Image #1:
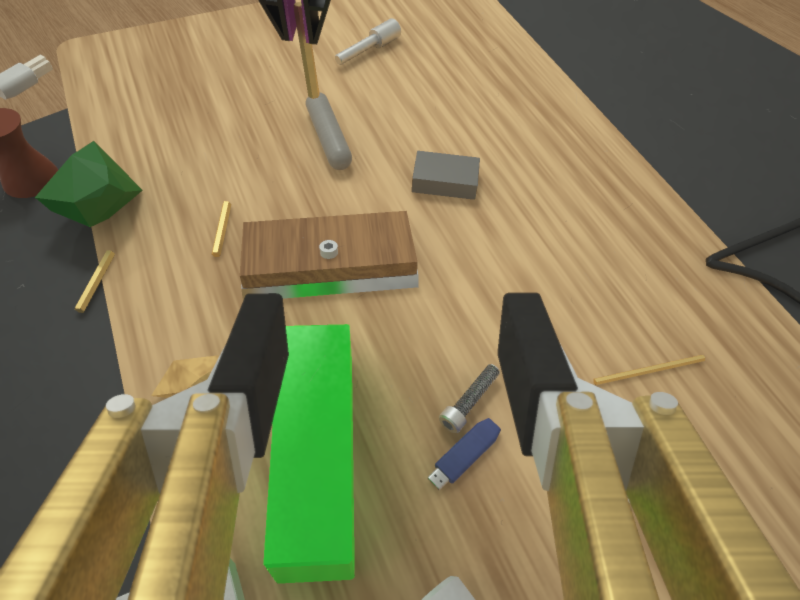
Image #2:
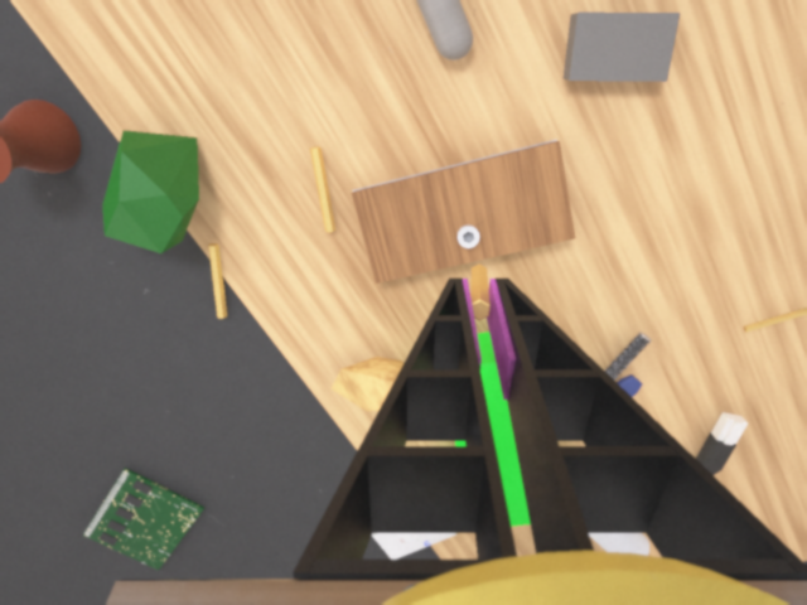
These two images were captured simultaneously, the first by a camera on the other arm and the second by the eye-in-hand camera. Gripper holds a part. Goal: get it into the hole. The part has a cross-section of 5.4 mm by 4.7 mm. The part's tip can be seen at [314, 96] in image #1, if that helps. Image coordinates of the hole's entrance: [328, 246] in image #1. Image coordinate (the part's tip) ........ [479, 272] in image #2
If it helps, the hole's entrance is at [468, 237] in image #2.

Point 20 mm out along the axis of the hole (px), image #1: [325, 218]
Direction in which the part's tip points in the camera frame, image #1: [0.05, 0.69, 0.72]
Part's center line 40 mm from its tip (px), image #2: [479, 309]
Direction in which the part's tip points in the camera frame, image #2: [0.13, -0.28, 0.95]
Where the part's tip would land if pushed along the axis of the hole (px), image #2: [466, 227]
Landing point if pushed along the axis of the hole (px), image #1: [327, 240]
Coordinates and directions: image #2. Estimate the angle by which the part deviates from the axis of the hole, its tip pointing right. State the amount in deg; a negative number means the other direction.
+4
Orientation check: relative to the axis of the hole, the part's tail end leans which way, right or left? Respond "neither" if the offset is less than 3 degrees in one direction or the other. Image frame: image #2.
Left
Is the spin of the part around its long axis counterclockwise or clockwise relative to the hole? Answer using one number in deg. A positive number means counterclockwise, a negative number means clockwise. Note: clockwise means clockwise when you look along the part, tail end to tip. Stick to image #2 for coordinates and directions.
-14
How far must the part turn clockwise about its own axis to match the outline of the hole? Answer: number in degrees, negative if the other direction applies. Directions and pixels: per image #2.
-14
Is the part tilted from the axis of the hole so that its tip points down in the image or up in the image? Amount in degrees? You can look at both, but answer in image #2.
0 degrees
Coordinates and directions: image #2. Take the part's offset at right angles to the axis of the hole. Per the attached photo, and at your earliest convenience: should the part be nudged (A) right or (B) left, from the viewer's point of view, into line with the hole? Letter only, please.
A
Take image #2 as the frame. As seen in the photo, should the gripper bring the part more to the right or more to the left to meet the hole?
It should bring it more to the right.
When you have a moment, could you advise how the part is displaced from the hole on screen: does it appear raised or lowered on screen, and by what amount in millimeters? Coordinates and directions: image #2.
Raised, 4.6 mm
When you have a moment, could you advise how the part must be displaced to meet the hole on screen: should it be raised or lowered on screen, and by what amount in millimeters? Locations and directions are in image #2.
Lowered, 4.6 mm
